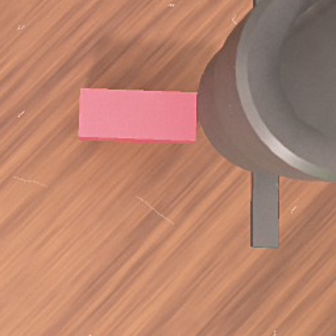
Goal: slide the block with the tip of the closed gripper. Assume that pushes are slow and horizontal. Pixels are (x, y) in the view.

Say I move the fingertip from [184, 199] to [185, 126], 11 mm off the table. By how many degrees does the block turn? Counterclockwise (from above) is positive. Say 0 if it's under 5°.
21

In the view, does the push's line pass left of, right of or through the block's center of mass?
Right of it
